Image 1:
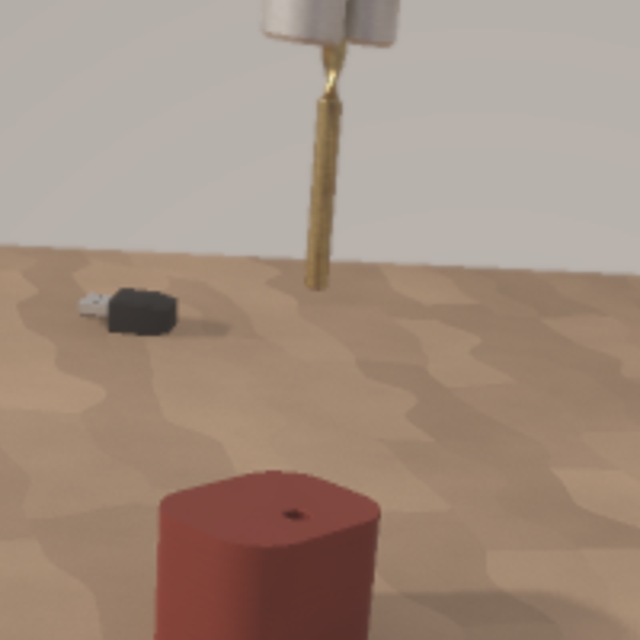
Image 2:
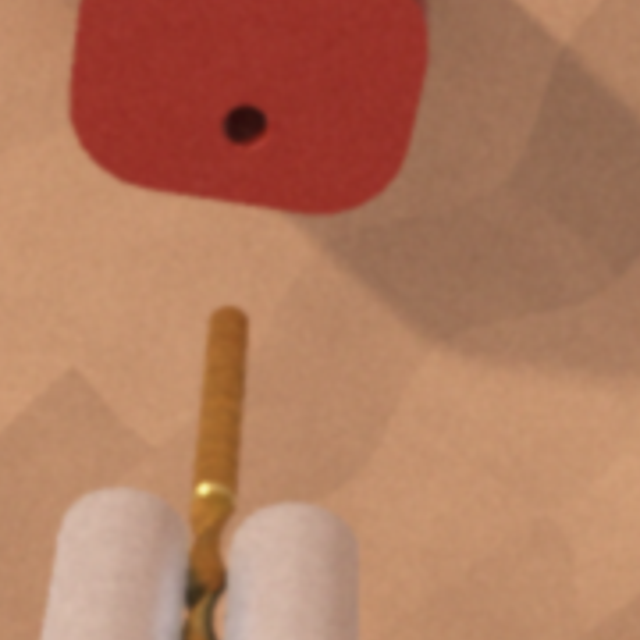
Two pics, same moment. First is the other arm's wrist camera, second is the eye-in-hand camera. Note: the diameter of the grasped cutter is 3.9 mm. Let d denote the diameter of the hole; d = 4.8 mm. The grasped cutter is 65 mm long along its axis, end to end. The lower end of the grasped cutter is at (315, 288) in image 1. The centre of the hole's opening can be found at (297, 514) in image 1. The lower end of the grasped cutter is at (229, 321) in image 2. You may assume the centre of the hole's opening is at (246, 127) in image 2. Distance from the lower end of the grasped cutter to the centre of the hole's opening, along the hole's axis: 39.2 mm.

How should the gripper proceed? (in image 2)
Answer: It's lined up and straight, so guide it straight in.

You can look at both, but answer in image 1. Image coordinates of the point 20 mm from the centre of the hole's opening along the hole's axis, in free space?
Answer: (306, 402)

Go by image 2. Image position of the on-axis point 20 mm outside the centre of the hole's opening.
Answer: (238, 219)

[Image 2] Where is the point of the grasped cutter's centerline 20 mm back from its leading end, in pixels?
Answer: (218, 443)

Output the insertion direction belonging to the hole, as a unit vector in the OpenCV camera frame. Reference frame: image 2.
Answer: [0.05, -0.63, 0.77]

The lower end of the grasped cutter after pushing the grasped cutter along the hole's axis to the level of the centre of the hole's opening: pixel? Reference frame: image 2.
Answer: (245, 128)

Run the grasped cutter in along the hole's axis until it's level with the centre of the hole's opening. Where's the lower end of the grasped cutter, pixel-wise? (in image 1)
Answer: (298, 514)
